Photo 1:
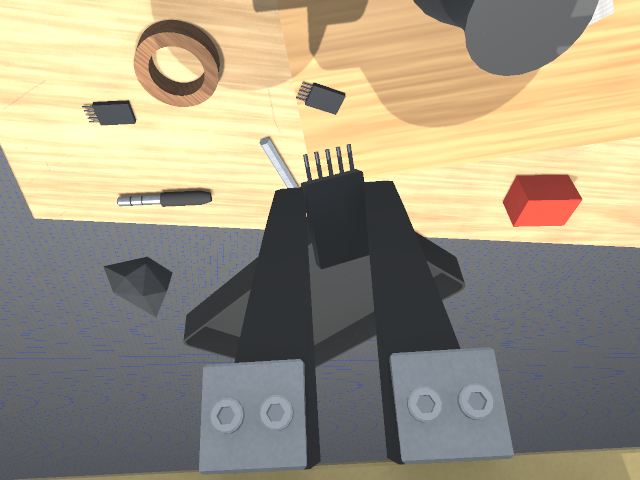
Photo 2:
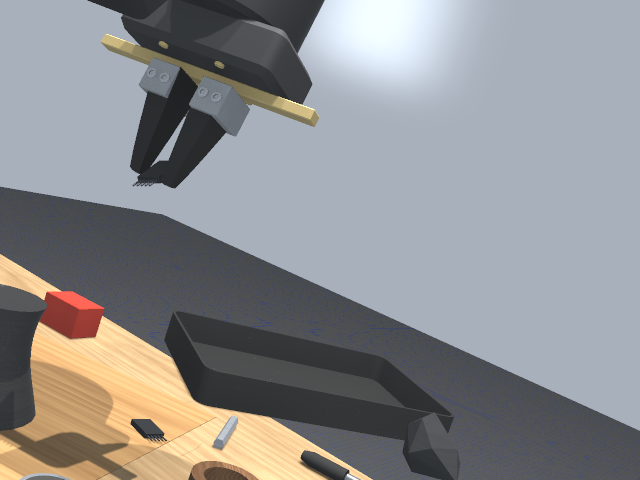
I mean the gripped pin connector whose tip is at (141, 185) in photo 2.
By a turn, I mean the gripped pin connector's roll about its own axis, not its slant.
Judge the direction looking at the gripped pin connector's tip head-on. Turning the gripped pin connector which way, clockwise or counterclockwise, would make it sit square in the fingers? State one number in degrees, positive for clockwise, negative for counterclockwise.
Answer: 19.5
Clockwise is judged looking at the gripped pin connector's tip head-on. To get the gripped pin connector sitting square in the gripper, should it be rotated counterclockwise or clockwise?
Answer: clockwise
